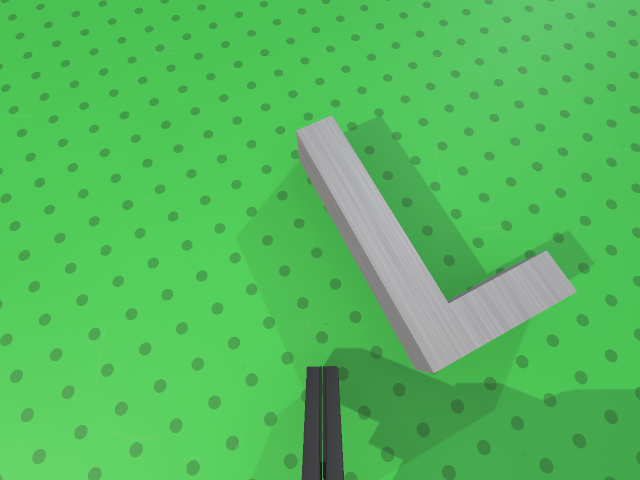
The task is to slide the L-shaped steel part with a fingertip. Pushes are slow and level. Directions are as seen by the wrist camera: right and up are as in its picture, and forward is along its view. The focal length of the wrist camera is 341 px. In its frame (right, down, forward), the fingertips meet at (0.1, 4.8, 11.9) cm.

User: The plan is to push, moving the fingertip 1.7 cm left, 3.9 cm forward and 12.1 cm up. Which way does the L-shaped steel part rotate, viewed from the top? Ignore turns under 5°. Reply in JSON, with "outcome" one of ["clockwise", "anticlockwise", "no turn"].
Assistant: {"outcome": "no turn"}

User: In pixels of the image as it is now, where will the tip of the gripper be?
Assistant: (284, 83)

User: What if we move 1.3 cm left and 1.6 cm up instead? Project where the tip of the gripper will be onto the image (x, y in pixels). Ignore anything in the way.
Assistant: (286, 330)

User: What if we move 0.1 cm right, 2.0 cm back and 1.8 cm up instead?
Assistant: (327, 343)
